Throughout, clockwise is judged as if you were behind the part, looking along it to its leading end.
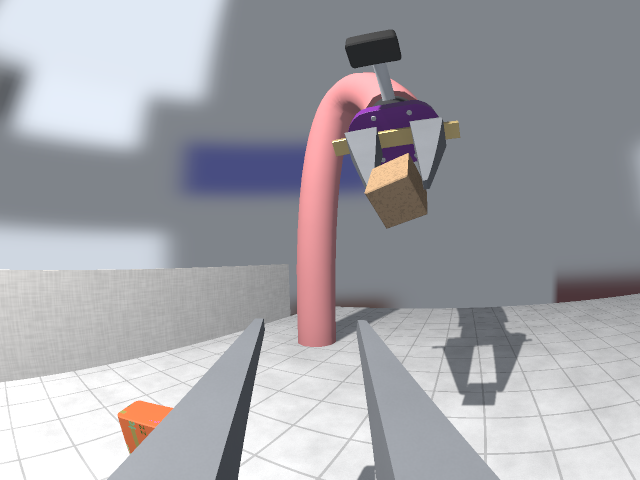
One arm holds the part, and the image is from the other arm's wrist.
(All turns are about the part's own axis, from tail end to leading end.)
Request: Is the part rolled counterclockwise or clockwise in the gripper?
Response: clockwise

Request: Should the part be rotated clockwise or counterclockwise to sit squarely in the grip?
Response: counterclockwise

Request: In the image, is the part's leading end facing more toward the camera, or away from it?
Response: toward
